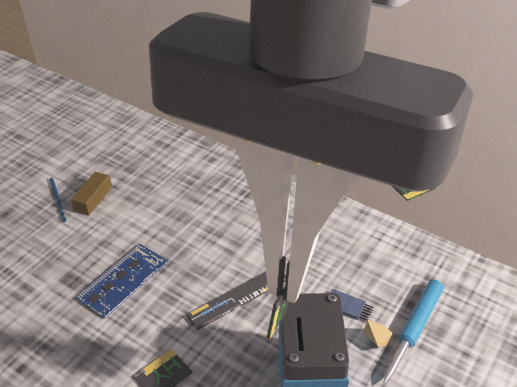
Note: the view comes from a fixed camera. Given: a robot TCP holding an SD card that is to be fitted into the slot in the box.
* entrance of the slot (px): (299, 333)
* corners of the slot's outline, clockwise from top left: (296, 316), (300, 316), (302, 350), (298, 350)
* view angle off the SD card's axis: 37°
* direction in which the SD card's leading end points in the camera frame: [-0.11, 0.73, 0.67]
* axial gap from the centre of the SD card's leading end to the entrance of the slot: 9 mm
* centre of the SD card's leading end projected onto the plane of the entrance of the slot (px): (276, 333)

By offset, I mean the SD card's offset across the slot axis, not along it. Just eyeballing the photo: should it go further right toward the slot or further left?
It should go further right.

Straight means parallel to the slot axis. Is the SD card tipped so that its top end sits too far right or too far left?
right

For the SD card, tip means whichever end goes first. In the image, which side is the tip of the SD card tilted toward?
Left

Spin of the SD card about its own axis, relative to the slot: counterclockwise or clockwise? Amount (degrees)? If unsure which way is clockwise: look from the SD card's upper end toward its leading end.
clockwise, 28°

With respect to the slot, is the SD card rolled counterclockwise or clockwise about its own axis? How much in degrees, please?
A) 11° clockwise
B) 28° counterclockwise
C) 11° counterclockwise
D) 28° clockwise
D

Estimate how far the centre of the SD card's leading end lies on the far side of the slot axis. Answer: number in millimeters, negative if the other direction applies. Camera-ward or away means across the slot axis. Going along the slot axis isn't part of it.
-1
